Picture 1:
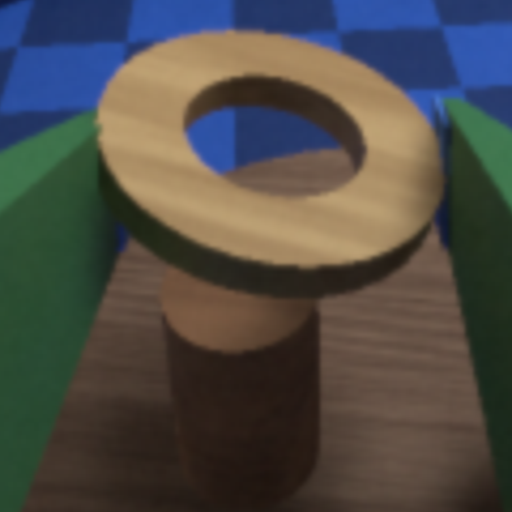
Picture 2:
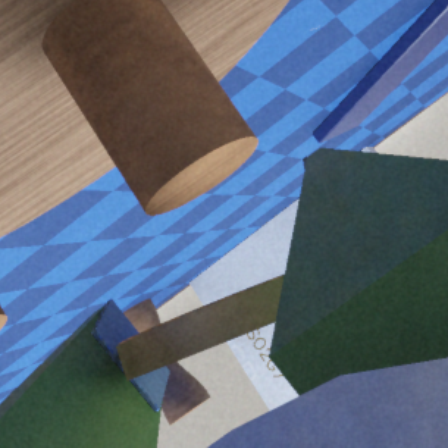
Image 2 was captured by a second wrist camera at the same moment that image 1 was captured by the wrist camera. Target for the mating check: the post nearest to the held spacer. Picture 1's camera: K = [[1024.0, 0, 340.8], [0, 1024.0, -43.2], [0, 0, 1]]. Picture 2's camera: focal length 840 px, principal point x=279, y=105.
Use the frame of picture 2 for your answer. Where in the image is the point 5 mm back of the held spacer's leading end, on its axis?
x=262, y=321
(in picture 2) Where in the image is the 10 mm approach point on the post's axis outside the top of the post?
x=235, y=225
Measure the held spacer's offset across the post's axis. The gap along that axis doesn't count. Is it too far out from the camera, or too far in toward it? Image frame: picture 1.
Too far out from the camera, 2 mm.
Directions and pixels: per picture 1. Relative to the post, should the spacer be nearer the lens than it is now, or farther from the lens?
Nearer
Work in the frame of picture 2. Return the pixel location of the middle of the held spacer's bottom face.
x=251, y=293
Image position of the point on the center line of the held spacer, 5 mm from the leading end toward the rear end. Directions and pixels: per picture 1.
x=274, y=136
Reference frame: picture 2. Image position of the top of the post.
x=203, y=176
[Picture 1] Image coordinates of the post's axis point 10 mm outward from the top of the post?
x=236, y=235
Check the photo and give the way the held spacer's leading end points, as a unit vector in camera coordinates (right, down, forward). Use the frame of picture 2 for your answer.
[-0.36, -0.90, 0.23]
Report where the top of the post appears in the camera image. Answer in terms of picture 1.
x=239, y=287
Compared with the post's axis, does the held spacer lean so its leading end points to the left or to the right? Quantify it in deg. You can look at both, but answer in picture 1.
left, 13°
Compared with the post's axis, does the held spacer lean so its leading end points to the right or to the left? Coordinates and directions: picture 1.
left
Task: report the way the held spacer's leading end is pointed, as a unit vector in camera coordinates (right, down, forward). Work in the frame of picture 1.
[-0.23, 0.85, 0.47]
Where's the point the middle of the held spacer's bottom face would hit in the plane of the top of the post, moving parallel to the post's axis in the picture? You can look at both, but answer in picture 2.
x=186, y=193
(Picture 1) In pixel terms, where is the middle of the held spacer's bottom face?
x=267, y=164
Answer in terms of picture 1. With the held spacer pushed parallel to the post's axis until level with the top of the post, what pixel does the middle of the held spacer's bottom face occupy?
x=272, y=273
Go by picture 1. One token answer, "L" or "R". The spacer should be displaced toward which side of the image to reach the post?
L
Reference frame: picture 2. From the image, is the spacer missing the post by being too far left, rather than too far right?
Yes
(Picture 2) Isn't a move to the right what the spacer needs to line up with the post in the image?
Yes
